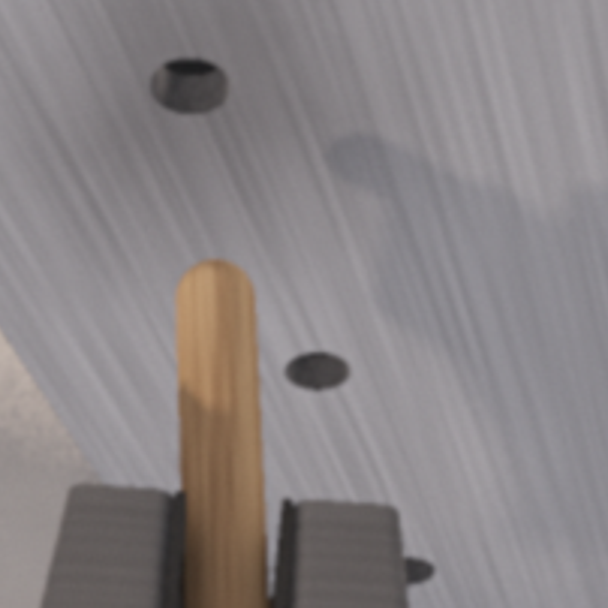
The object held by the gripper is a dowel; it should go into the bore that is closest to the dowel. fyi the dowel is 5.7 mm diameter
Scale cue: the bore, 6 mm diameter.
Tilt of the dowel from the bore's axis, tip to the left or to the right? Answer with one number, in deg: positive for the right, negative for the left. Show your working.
Tip at (214, 268)
20 mm back along its center line: (223, 511)
If it were straight, that would be at (207, 511)
The difference has a component of 16.1 px to the right
At about 15.07 px/mm, that's 16.1 / 15.07 = 1.1 mm
Its rear end leans asin(1.1 / 20) = 3° that way, so its tip points to the left
Answer: -3
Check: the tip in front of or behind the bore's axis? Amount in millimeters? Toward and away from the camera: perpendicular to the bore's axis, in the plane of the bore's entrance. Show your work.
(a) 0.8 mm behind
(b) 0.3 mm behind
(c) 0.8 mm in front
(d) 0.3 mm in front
Tip at (214, 268), bore at (190, 86)
Gap along the axis ≈ 17.3 mm
Pushed straight in, it lands at (219, 80)
Its miss has a component of 7.6 px toward the viewer
Scale that way ≈ 9.46 px/mm
Offset = 7.6 / 9.46 = 0.8 mm
Answer: c
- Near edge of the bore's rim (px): (190, 58)
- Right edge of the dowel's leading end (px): (232, 267)
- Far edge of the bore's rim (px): (189, 114)
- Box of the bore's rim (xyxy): [149, 58, 230, 114]
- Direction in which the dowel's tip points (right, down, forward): [-0.04, -0.90, 0.44]
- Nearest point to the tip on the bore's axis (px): (183, 273)
